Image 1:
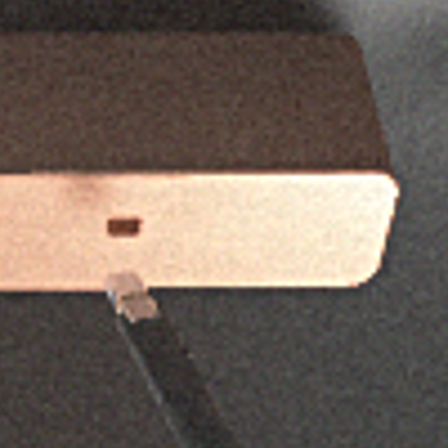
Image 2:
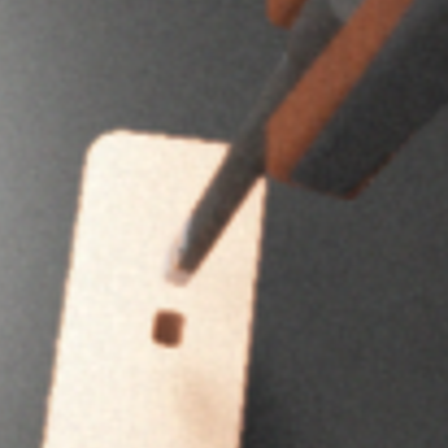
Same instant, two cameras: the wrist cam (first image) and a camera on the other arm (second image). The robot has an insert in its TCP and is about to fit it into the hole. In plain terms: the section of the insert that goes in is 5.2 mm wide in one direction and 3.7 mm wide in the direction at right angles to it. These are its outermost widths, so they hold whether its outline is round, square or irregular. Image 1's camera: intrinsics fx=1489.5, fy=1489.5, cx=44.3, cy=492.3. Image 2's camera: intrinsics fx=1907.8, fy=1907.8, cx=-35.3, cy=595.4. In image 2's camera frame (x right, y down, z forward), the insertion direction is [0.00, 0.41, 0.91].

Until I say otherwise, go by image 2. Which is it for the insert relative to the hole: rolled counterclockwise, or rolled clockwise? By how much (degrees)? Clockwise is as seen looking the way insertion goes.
Hard to tell from this view: somewhere between 6° clockwise and 24° counterclockwise. A closer look or another angle would help.

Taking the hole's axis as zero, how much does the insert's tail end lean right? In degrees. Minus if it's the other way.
8

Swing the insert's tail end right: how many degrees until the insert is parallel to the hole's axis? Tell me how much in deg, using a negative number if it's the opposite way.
-8

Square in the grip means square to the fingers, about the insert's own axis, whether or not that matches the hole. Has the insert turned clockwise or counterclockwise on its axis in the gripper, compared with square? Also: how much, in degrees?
Unclear from this view: probably between 27° clockwise and 3° counterclockwise. A closer look or another angle would help.

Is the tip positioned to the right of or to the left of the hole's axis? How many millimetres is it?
left, 0.2 mm

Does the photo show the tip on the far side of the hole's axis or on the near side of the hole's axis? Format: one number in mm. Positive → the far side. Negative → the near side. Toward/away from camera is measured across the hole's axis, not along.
1.2

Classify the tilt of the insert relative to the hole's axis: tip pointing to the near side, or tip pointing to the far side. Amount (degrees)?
far side, 14°

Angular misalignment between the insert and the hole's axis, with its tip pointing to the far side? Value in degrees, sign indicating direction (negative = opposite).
14
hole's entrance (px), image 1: (124, 226)
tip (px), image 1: (121, 281)
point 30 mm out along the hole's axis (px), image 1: (137, 368)
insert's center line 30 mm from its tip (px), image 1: (189, 407)
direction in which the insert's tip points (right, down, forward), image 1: [-0.28, -0.68, 0.68]
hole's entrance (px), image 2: (168, 328)
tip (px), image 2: (177, 267)
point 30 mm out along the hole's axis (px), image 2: (194, 187)
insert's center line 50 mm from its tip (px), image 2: (283, 101)
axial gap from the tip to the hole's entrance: 12.0 mm
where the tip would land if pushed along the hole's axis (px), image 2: (168, 319)
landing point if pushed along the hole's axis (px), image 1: (116, 227)

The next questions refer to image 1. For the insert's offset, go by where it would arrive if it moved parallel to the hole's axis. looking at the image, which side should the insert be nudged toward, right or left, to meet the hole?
right

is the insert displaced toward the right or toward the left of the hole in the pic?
toward the left
